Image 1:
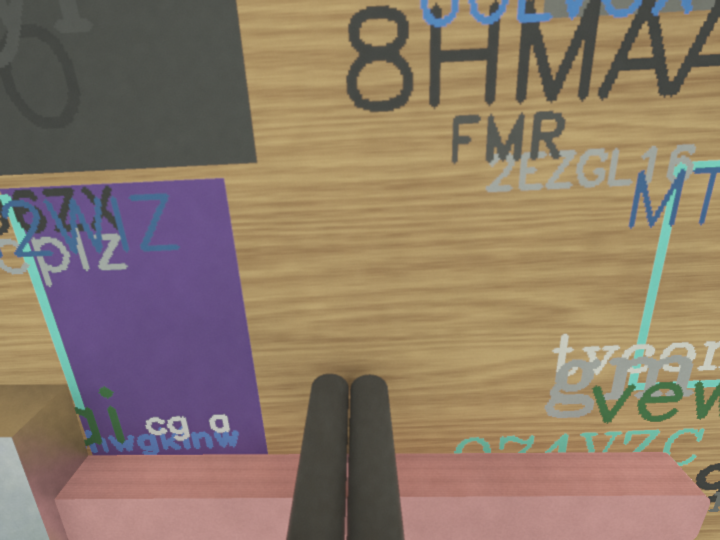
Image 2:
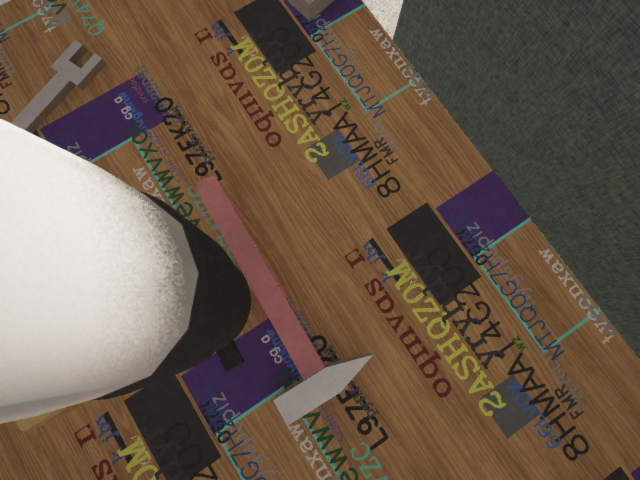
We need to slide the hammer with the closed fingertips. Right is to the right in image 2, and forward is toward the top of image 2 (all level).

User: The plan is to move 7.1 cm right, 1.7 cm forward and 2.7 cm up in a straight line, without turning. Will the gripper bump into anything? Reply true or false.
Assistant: true
